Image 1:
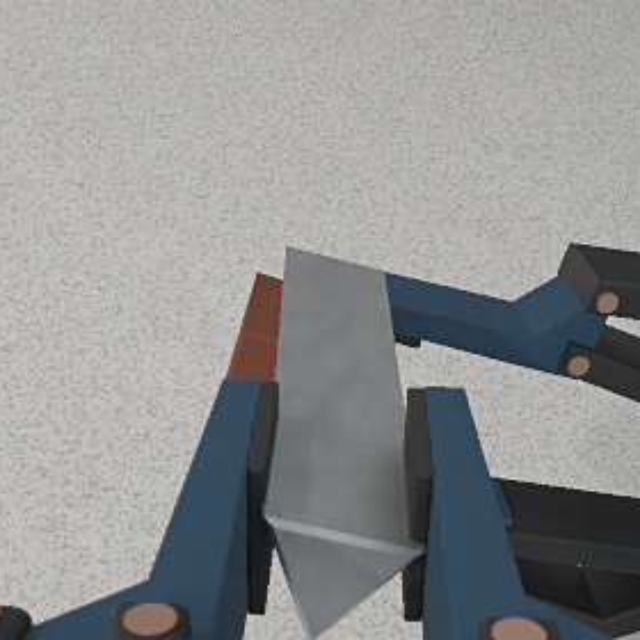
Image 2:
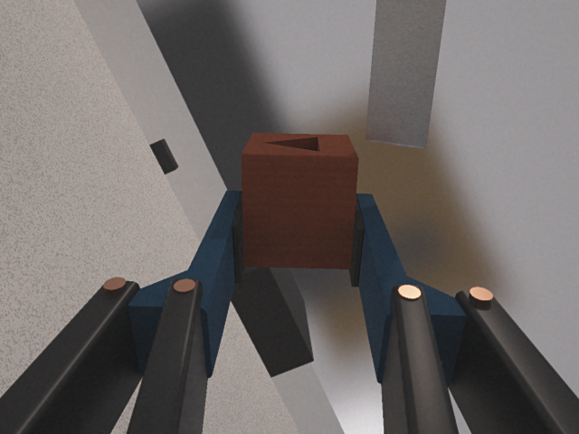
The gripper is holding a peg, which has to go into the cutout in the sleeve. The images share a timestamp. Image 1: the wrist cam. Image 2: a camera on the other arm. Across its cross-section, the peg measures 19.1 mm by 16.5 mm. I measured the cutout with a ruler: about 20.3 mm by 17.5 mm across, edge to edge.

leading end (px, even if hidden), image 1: [327, 283]
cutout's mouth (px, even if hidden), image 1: [292, 425]
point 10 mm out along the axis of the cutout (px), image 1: [289, 448]
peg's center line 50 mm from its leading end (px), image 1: [329, 398]
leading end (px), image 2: [399, 141]
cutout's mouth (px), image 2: [300, 143]
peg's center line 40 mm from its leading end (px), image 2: [415, 1]
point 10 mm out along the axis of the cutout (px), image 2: [300, 111]
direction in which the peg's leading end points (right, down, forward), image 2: [-0.01, 0.92, 0.40]
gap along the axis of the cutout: 0.7 mm
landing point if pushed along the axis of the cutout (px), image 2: [399, 143]
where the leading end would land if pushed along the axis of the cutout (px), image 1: [327, 282]
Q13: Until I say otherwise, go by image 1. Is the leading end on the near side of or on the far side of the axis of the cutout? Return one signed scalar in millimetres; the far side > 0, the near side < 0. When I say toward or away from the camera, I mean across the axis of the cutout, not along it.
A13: -31.3
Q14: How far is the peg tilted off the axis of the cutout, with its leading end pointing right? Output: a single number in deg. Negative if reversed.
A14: -2
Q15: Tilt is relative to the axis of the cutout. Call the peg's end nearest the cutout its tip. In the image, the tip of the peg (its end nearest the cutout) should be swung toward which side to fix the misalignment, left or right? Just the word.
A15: right
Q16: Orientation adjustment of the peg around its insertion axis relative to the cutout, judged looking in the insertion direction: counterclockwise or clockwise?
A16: clockwise
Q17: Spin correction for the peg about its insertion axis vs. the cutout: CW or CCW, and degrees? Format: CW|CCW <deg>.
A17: CW 3
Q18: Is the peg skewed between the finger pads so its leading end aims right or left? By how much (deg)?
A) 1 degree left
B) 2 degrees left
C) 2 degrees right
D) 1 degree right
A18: B
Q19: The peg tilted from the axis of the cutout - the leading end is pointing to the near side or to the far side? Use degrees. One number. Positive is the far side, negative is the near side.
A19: -1
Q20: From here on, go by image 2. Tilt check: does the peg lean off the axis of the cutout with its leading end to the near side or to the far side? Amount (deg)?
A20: far side, 2 degrees
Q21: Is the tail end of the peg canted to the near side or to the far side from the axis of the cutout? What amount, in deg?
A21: near side, 2 degrees
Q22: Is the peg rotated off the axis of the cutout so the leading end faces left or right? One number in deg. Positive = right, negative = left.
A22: 0
